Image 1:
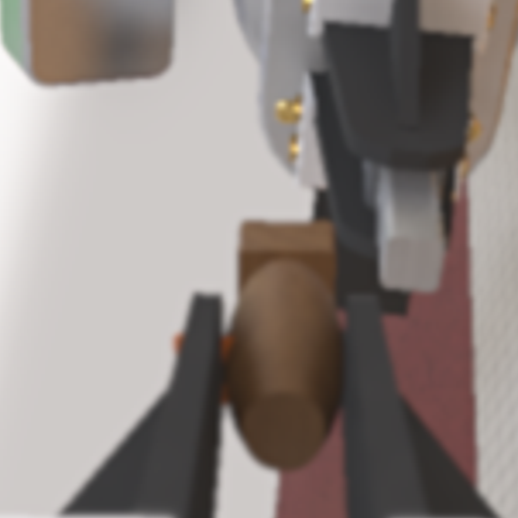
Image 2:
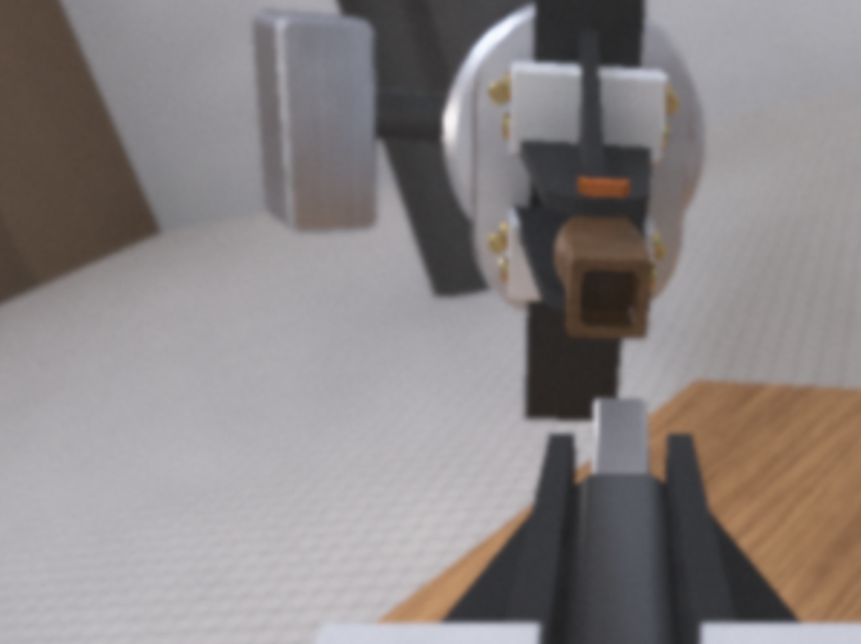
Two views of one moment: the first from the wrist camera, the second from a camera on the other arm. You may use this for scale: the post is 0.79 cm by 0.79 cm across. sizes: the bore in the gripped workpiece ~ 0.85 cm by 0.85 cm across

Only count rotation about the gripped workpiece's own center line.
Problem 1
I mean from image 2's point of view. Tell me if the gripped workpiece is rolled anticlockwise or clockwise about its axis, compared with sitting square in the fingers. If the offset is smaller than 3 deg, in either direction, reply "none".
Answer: none

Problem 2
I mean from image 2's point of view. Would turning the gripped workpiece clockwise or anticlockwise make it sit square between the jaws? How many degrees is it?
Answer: 0 deg
